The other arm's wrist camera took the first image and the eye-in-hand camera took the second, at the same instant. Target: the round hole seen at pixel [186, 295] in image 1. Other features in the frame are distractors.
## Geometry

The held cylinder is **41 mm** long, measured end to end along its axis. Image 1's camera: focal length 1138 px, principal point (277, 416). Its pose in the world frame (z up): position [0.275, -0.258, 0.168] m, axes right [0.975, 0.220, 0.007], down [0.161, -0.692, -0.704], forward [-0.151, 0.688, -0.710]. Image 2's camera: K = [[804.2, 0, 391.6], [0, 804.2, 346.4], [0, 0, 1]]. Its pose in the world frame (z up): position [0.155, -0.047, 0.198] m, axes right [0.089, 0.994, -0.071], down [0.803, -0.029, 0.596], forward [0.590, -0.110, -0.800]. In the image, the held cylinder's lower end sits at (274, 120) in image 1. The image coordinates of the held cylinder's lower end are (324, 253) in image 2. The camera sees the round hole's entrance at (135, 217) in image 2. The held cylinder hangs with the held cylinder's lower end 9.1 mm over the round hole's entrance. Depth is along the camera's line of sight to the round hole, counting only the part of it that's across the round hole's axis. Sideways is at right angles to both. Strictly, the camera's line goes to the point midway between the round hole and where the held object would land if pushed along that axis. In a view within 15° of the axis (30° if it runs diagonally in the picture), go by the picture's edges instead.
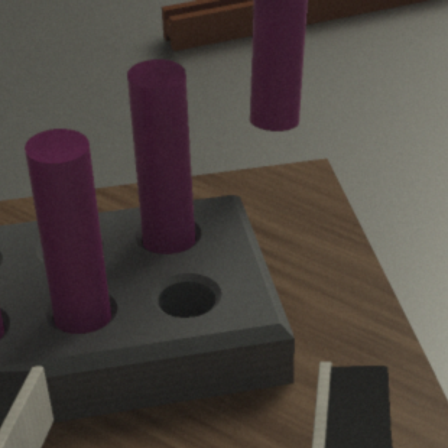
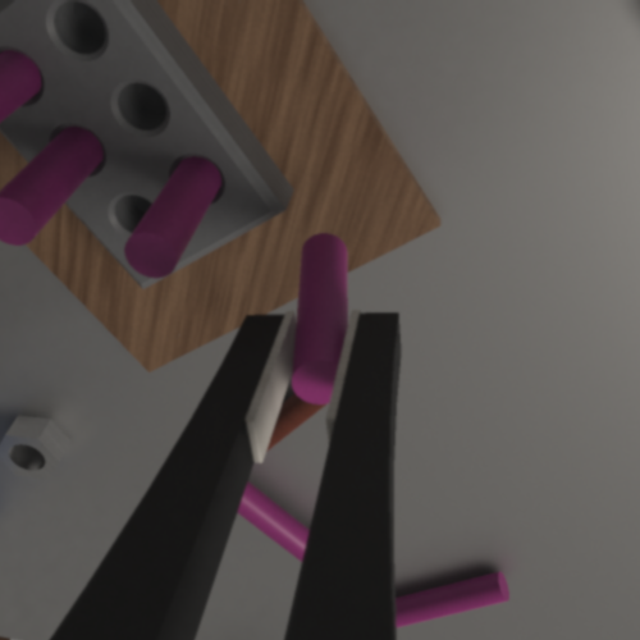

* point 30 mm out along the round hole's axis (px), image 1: (176, 134)
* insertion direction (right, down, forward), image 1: [-0.01, 0.70, 0.71]
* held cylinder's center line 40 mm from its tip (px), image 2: (320, 379)
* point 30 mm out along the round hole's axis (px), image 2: (81, 294)
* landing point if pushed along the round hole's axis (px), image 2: (330, 231)
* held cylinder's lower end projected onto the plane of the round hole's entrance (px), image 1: (274, 163)
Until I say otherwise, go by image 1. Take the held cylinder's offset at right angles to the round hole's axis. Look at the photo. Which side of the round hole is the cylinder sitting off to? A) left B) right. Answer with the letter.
B
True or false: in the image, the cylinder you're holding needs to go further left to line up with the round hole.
True
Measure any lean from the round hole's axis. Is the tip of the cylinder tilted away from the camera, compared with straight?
No
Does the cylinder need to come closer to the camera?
Yes.
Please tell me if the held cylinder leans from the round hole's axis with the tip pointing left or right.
left
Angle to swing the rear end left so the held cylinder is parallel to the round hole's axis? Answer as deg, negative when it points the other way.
3
